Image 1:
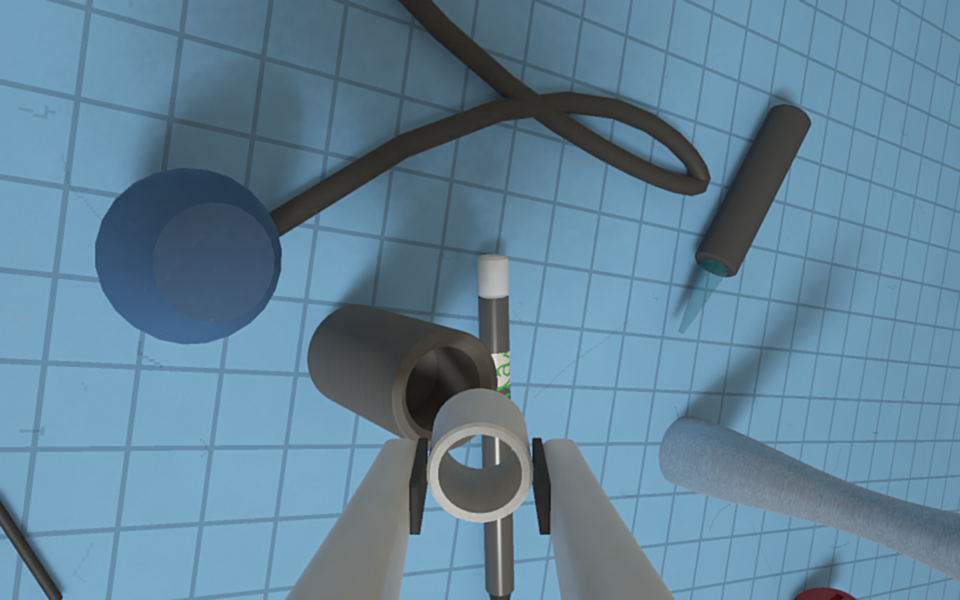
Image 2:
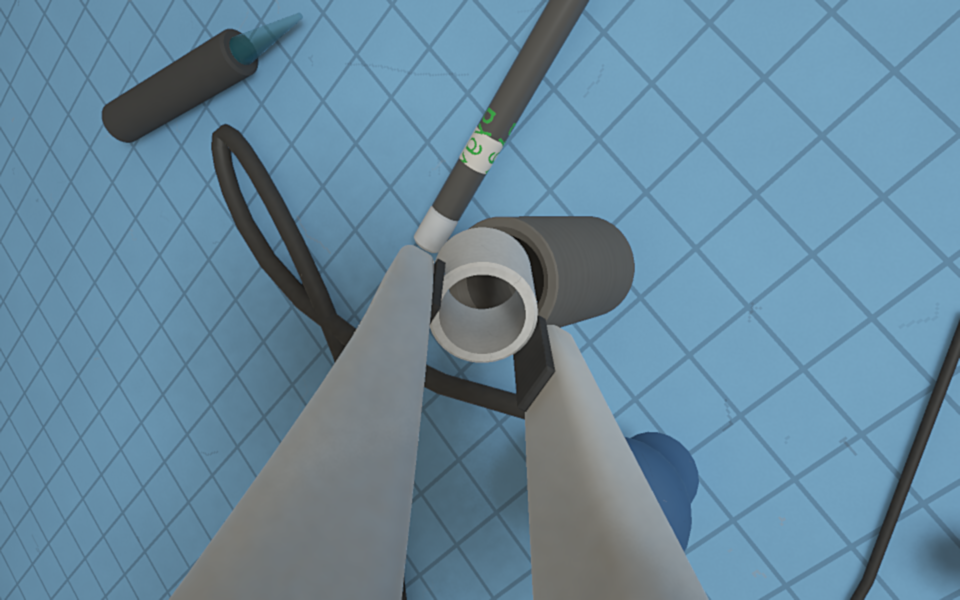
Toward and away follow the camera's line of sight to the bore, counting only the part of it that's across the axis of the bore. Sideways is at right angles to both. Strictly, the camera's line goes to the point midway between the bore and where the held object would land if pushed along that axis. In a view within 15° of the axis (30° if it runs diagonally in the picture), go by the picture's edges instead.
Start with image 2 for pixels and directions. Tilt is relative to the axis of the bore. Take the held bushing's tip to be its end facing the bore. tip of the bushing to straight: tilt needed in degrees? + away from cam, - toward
-28°

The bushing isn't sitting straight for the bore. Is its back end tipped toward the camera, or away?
Toward

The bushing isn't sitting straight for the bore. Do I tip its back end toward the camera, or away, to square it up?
Away

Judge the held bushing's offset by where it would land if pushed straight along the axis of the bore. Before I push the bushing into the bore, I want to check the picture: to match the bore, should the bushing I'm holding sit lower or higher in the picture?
lower

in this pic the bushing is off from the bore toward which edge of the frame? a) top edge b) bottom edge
a

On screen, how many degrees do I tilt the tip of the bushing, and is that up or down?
21°, down

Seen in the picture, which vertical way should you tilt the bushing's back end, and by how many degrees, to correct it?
Up, 21°

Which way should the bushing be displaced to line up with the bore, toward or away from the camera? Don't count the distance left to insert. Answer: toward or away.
away
